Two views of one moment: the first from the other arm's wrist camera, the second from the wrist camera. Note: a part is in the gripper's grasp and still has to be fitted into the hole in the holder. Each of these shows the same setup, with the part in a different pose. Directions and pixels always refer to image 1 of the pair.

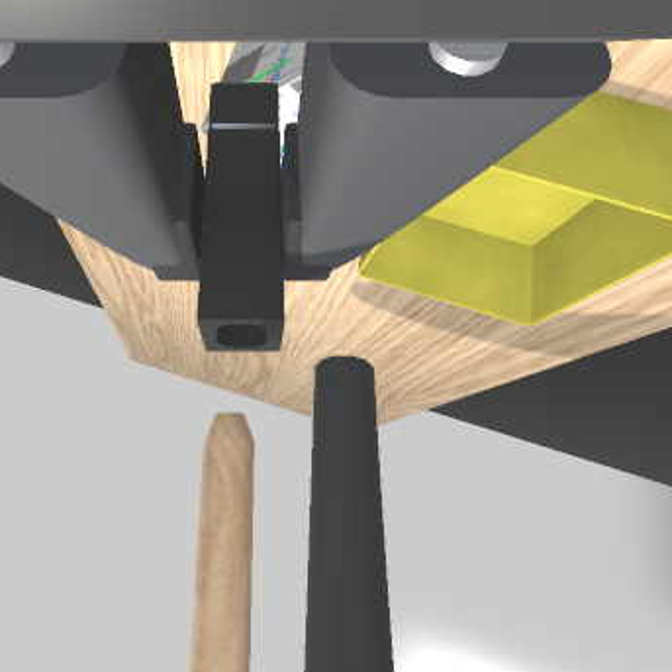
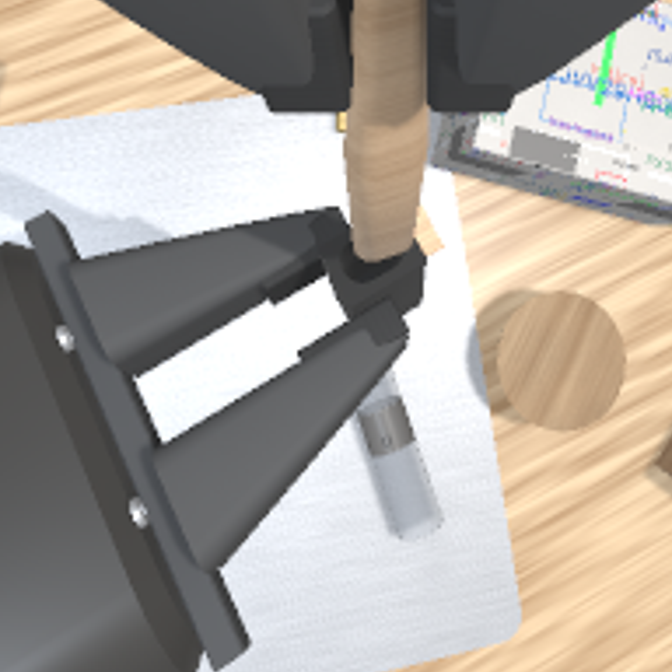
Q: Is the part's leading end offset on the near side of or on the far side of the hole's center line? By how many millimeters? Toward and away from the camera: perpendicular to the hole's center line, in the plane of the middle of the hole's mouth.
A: far side, 1.7 mm
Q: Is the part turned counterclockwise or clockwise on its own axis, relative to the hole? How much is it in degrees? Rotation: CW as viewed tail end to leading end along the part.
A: clockwise, 13 deg
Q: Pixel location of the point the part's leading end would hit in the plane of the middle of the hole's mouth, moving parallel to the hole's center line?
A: [231, 339]

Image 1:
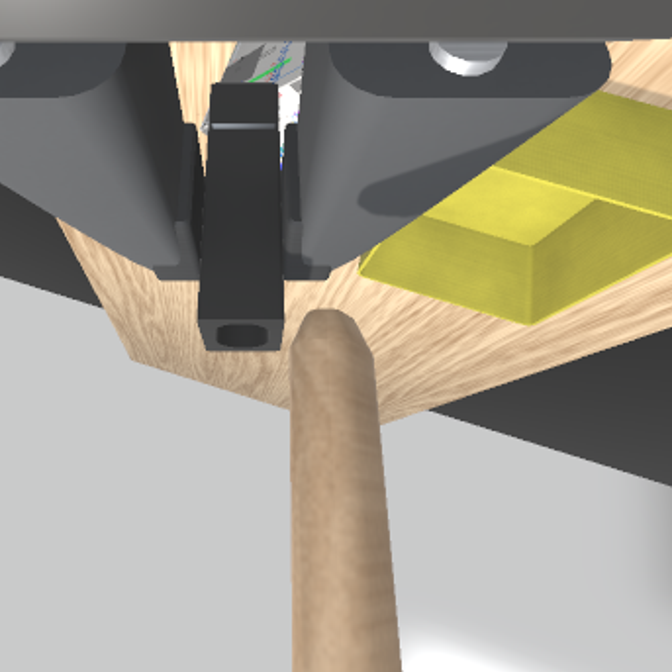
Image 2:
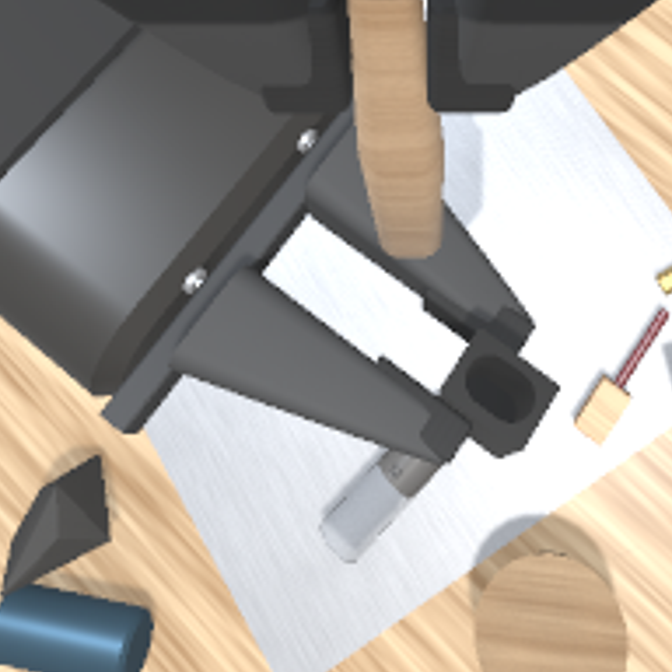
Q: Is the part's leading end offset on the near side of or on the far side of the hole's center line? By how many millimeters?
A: near side, 26.3 mm
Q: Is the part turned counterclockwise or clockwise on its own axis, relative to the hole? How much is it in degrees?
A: counterclockwise, 36 deg
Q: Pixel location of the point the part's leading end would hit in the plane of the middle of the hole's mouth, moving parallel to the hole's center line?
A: [326, 268]
